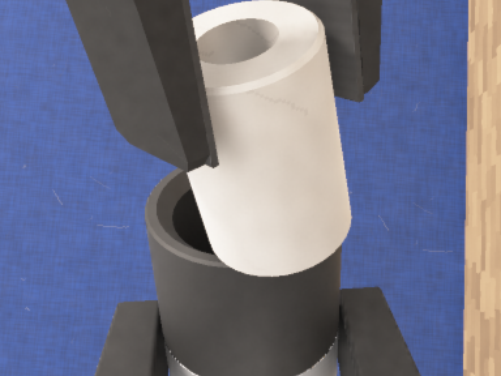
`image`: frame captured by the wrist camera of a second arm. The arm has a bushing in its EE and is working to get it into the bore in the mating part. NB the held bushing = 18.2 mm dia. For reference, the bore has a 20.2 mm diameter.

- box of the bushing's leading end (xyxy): [210, 174, 351, 276]
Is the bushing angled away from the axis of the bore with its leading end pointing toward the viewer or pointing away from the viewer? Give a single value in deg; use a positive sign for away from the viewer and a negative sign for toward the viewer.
6
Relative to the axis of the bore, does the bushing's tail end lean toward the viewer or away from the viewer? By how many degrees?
6° toward
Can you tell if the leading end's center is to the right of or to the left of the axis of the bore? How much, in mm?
4.6 mm right
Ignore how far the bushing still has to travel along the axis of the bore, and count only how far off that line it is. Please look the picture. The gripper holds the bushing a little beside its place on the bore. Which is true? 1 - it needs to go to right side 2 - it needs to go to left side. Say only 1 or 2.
2
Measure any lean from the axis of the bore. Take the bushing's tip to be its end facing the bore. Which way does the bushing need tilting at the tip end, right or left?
Left
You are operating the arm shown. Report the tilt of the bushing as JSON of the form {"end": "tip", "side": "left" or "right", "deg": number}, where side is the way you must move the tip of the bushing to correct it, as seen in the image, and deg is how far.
{"end": "tip", "side": "left", "deg": 9}
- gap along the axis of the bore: 2.5 mm
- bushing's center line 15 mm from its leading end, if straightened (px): (276, 117)
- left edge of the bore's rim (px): (171, 203)
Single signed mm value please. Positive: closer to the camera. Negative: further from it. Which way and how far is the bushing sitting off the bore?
8.6
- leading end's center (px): (279, 221)
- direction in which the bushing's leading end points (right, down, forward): [0.20, 0.75, 0.63]
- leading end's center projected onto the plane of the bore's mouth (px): (279, 237)
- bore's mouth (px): (243, 200)
